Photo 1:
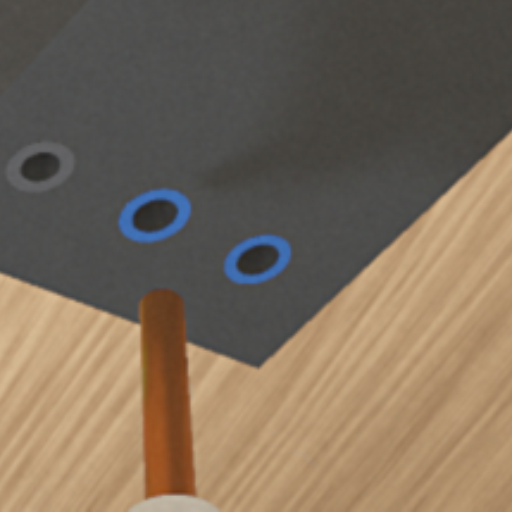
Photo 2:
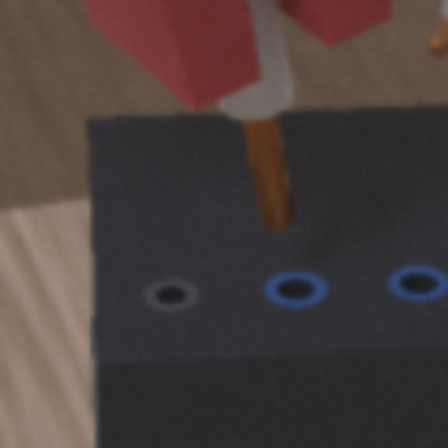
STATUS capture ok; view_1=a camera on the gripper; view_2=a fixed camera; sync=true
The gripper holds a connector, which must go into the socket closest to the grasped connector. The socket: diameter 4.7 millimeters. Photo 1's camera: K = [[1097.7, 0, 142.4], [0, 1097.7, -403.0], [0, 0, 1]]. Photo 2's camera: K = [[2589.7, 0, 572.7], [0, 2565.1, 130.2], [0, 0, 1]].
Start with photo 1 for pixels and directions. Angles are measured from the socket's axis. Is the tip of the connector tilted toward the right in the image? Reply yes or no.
yes

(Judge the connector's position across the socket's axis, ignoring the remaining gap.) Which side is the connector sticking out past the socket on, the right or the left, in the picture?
left

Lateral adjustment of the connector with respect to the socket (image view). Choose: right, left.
Right

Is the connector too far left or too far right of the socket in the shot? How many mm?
Left, 1 mm

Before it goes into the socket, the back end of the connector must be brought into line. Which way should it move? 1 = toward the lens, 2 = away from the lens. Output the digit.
2

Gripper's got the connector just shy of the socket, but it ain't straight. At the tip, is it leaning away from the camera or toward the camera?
Away

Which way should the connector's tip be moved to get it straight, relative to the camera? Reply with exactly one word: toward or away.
toward

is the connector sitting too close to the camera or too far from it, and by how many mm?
too close to the camera, 2 mm

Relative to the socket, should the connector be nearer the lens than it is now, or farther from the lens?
Farther
